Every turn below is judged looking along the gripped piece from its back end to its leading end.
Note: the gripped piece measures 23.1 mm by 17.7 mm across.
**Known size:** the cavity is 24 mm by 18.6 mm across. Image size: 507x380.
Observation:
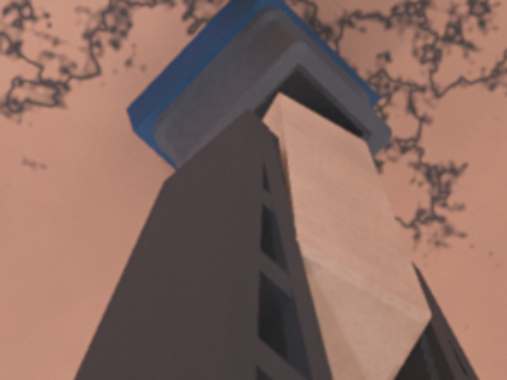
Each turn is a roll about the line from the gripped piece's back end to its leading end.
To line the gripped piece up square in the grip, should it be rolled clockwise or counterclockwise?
Clockwise
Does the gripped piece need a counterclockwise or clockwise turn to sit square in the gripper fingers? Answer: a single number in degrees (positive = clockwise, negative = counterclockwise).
+15.8
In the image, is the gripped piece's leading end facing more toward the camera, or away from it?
Away
